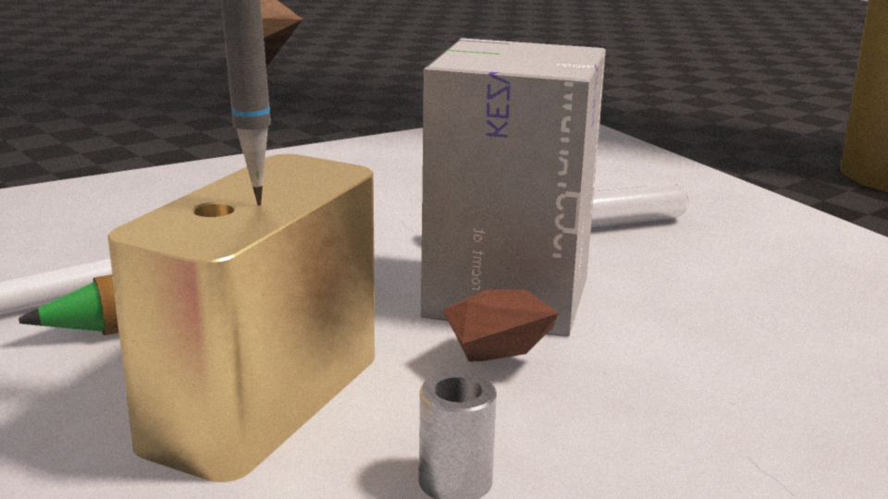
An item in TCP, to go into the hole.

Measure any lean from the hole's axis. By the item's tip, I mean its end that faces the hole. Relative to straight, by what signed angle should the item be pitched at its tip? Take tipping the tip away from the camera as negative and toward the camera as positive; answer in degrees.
-2°

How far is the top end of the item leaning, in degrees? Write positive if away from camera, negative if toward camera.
+2°
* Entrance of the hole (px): [213, 209]
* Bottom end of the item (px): [259, 204]
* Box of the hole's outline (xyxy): [193, 202, 234, 216]
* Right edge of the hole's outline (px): [234, 208]
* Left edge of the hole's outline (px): [193, 210]
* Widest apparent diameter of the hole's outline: 41 px
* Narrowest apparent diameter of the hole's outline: 14 px
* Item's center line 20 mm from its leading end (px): [251, 119]
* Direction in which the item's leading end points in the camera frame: [0.02, 0.93, 0.37]
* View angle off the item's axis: 71°

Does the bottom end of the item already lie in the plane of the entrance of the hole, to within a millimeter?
Yes
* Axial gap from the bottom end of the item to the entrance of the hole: 0.2 mm
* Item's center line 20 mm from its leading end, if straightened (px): [254, 120]
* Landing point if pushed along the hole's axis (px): [259, 205]
